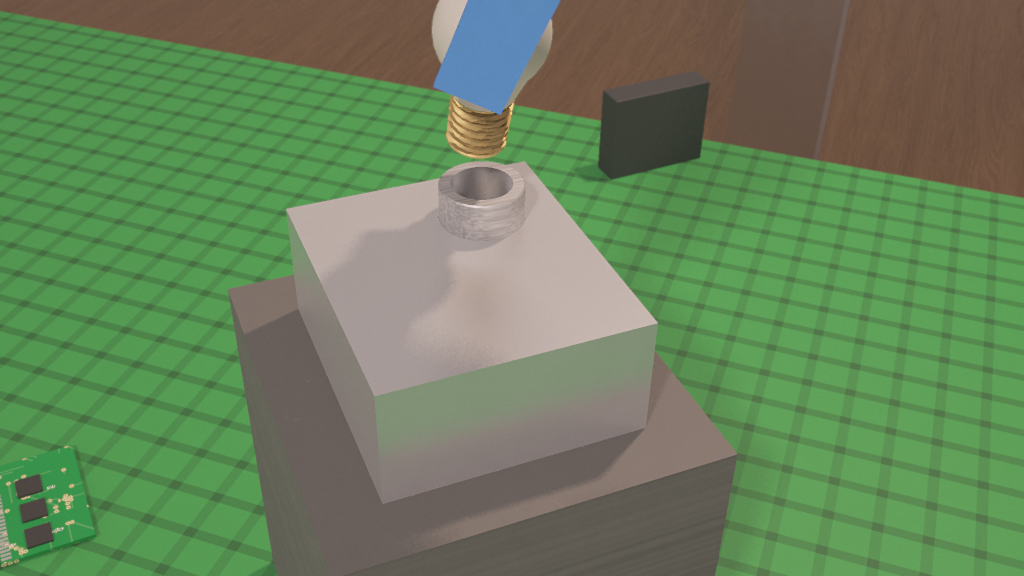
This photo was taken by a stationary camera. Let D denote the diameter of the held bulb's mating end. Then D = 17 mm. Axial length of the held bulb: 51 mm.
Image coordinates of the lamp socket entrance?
(481, 183)
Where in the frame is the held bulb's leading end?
(476, 139)
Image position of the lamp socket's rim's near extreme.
(482, 199)
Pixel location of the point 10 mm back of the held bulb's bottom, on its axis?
(480, 111)
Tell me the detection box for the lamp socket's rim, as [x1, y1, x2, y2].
[450, 166, 513, 199]
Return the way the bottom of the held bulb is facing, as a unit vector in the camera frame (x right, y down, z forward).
[-0.14, 0.66, 0.74]
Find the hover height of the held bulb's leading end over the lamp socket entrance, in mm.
12.2
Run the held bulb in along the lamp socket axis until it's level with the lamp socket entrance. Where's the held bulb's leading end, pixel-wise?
(476, 177)
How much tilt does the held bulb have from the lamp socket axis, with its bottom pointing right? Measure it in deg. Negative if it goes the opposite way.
-7
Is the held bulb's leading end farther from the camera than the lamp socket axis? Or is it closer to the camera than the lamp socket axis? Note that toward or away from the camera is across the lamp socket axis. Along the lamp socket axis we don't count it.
Farther
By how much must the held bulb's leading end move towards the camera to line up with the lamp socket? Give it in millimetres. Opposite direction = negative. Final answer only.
2.8
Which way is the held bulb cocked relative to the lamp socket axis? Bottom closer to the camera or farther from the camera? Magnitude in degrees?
12 deg farther
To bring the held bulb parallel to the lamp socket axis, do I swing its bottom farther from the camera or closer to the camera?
Closer
